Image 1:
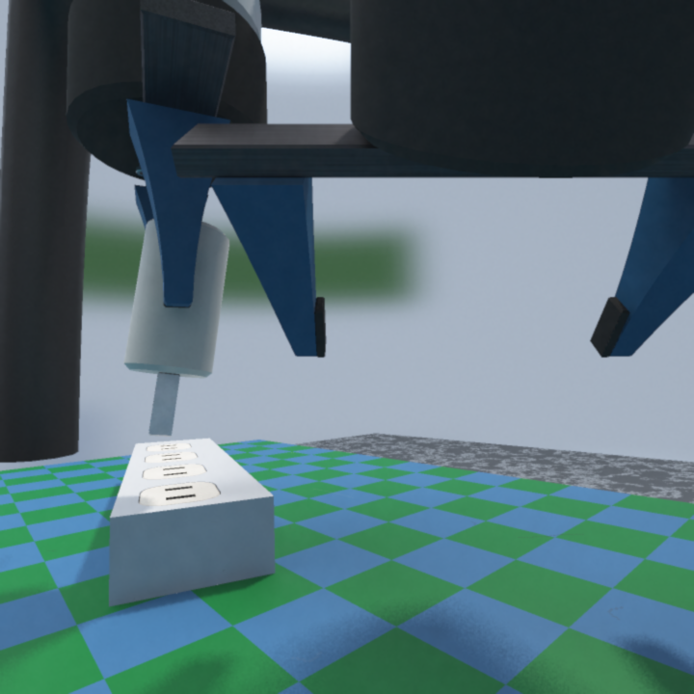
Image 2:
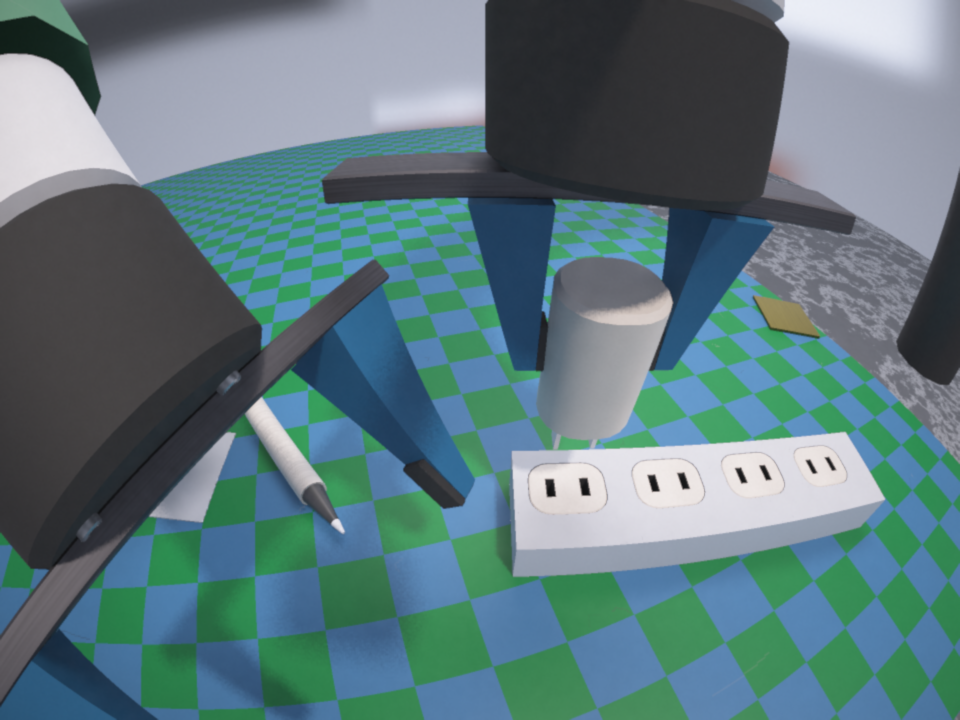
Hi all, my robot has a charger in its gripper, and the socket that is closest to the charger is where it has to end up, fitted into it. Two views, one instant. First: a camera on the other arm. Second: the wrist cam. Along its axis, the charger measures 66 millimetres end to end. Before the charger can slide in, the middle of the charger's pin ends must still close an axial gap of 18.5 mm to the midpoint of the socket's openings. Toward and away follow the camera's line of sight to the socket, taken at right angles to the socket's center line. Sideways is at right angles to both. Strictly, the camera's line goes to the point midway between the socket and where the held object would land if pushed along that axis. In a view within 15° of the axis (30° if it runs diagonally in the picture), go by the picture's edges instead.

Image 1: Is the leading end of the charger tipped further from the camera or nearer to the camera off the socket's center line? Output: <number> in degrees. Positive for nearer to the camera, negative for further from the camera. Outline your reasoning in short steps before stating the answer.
If it were straight, the charger would be seen about 85° from end-on
It's seen about 85° from end-on
Its upper end leans 85 - 85 = 0°
Answer: 0
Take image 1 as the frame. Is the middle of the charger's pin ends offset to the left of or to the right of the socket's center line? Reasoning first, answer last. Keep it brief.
Leading end at x=159, y=434, socket at x=179, y=492
Gap along the axis ≈ 18.5 mm
Pushed straight in, it lands at x=159, y=495
Its miss has a component of 20.5 px to the left
Scale that way ≈ 3.49 px/mm
Offset = 20.5 / 3.49 = 5.9 mm
Answer: left
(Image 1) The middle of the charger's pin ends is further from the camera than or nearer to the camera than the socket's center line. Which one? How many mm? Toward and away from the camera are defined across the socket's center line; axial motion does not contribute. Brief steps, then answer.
Image 1: leading end at x=159, y=434, socket at x=179, y=492
Image 2: leading end at x=572, y=441, socket at x=567, y=487
Let g be the gap along the axis, d the offset away from image 1's camera, and s the offset to the right in image 1
s ≈ -5.9 mm
In image 1 it looks 18.0 mm out along the axis: 0.98 g + 0.21 d = 18.0
In image 2 it looks -2.0 mm across the axis (right is positive): 0.96 d + 0.28 s = -2.0
Solving: g = 18.4 mm, d = -0.4 mm
Answer: 0.4 mm nearer
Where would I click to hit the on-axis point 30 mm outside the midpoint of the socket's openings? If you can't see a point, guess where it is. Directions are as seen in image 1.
x=179, y=396
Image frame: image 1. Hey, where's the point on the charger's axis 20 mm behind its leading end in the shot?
x=169, y=370
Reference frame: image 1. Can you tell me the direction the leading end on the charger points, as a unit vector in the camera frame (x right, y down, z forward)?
[-0.09, 0.99, -0.14]
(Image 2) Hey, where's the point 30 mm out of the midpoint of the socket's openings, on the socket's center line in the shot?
x=580, y=431
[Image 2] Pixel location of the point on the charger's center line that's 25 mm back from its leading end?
x=586, y=395
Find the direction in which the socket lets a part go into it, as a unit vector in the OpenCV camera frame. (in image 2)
[0.00, 0.78, 0.62]
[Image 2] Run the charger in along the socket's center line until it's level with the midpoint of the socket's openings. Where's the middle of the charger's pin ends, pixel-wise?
x=565, y=474
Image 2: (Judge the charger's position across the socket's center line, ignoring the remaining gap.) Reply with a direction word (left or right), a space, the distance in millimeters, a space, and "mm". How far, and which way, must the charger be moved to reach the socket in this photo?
right 1.9 mm
